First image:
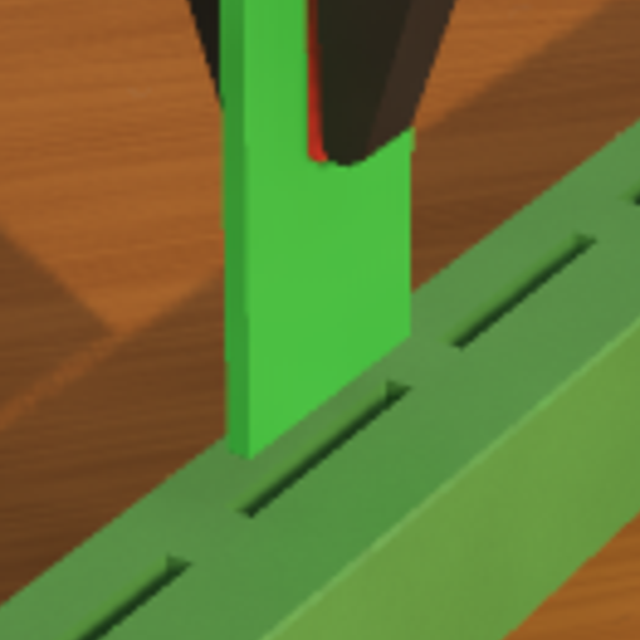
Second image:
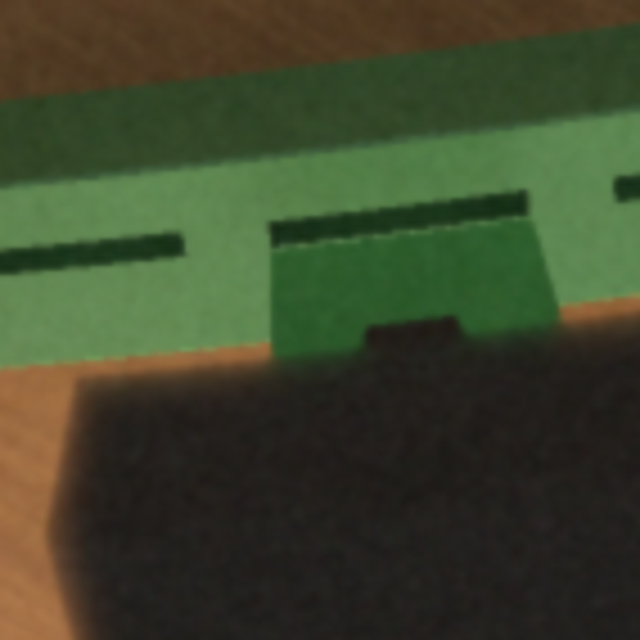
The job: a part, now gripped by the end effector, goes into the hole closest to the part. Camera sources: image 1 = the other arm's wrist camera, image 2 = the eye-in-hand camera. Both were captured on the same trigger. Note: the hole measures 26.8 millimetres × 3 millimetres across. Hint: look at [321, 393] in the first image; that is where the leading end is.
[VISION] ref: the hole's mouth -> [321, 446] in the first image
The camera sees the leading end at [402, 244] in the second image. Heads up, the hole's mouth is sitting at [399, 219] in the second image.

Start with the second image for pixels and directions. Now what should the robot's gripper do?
It's lined up and straight, so push it straight in.
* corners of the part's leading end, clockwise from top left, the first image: [227, 452], [387, 331], [409, 337], [250, 460]
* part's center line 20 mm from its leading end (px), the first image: [320, 196]
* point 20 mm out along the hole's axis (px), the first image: [321, 253]
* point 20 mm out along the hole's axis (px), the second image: [413, 317]
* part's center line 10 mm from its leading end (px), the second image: [409, 293]
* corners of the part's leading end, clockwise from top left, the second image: [270, 249], [532, 216], [533, 237], [273, 270]
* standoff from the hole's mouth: 5.6 mm
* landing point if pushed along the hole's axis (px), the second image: [399, 219]
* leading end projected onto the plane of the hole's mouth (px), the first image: [321, 446]
